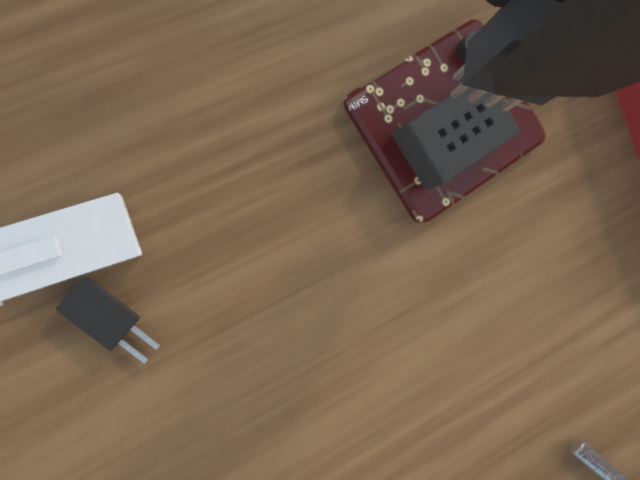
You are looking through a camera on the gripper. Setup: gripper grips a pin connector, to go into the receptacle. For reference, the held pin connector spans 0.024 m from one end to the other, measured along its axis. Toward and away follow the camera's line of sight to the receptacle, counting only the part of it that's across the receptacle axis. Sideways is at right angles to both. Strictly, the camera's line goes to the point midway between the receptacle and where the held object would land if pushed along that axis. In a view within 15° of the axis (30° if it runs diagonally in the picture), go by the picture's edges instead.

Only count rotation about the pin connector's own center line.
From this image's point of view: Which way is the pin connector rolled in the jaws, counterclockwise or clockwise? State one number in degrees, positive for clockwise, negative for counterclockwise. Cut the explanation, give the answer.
13

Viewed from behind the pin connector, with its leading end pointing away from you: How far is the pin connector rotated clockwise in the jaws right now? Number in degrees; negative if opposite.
13

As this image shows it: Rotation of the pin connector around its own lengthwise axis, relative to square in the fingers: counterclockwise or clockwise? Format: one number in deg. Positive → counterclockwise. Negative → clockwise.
-13
